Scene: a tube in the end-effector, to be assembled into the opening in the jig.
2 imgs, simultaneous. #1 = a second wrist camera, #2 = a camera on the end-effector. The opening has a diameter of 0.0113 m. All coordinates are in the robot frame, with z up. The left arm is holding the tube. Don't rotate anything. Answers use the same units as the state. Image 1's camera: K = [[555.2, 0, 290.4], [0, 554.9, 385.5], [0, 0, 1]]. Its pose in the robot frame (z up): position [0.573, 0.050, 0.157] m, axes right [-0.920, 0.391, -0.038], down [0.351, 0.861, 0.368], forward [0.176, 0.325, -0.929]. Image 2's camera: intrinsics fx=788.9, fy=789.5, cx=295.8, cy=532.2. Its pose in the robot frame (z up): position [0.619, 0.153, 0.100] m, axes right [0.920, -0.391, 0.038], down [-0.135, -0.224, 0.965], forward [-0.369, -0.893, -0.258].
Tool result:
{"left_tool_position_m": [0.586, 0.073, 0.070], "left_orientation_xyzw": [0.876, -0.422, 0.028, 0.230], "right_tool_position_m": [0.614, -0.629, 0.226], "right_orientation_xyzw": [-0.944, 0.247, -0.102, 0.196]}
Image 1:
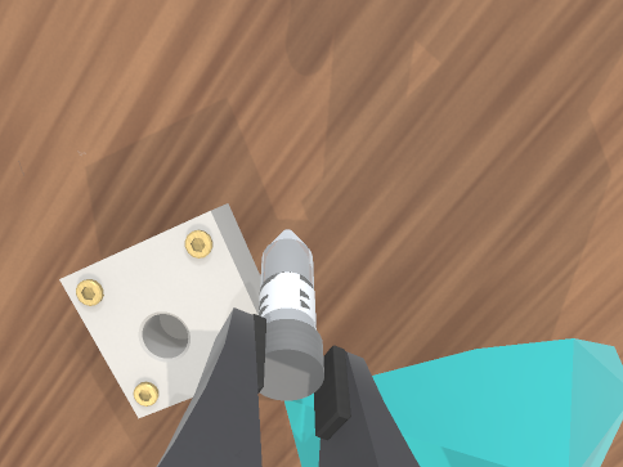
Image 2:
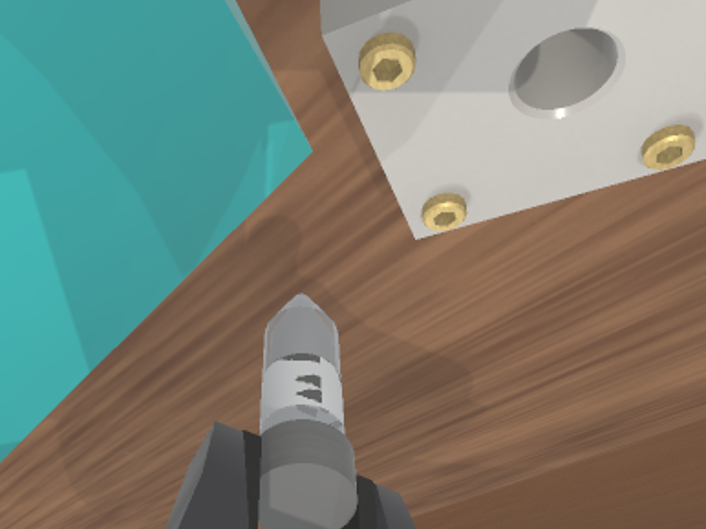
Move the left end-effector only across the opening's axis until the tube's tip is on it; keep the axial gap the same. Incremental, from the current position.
[0.038, 0.012, 0.000]

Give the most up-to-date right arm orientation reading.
[-0.944, 0.247, -0.102, 0.196]
